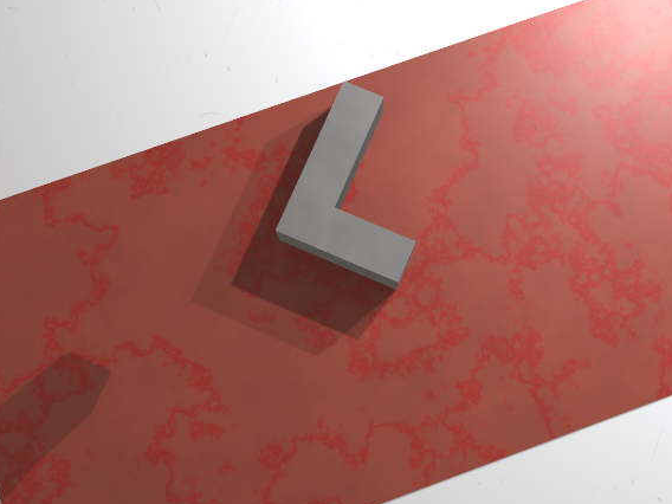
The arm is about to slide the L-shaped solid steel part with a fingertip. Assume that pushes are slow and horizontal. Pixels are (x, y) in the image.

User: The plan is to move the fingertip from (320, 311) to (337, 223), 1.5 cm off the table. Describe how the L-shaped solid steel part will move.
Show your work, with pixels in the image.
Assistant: In the image, it goes mostly up.
The center of mass is at (342, 196).
The push's line passes through the center of mass.
Pushing up, through the center of mass, slides it with almost no turn.
Answer: It slides along with almost no turn.
